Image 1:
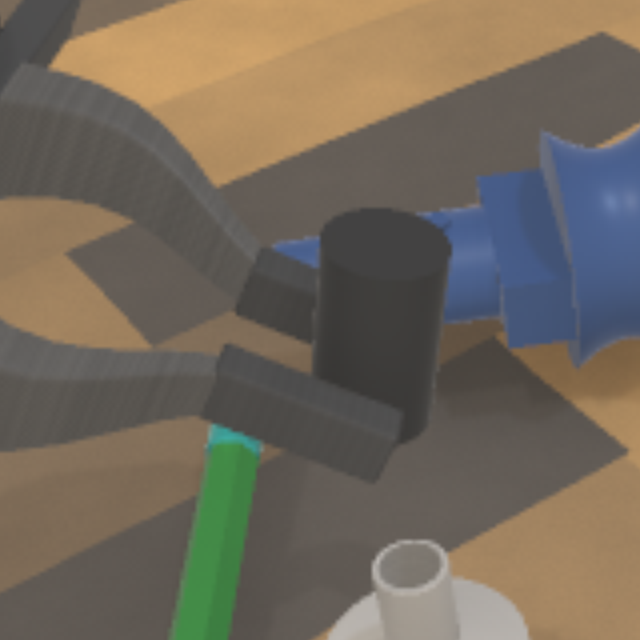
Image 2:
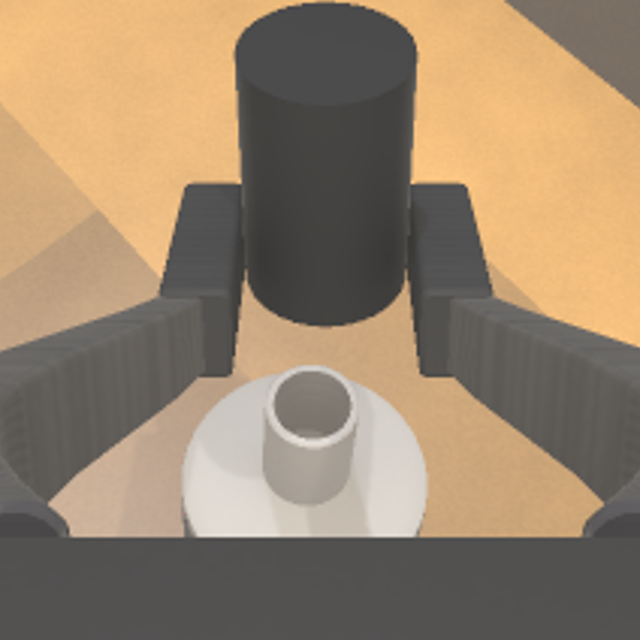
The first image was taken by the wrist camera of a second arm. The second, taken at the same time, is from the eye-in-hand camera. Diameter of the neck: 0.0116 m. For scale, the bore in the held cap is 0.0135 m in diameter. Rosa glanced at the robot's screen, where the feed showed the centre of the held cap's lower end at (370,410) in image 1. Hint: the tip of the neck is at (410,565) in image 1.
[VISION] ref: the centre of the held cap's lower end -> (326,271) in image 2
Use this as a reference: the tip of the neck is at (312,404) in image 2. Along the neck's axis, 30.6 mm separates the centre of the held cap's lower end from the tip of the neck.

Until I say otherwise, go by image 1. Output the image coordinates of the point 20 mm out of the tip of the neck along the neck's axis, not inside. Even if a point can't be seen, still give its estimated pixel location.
(392,467)
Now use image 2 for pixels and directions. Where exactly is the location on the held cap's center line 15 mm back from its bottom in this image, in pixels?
(326,158)
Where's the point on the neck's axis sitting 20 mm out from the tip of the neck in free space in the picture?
(321,314)
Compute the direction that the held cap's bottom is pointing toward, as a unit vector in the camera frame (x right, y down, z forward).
[0.00, 0.77, 0.64]
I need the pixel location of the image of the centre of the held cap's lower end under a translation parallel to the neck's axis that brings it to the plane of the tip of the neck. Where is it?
(311,416)
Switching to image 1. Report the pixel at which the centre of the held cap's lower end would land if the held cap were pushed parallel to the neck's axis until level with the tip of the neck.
(399,565)
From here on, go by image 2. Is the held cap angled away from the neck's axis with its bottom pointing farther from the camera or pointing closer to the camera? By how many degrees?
11.5° closer
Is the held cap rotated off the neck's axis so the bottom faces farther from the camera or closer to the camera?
closer
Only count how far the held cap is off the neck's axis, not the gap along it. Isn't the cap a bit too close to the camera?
Yes
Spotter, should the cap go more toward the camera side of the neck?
No
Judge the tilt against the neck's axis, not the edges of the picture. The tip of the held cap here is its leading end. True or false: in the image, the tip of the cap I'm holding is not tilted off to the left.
True
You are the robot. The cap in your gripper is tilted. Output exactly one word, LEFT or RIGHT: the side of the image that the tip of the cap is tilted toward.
RIGHT
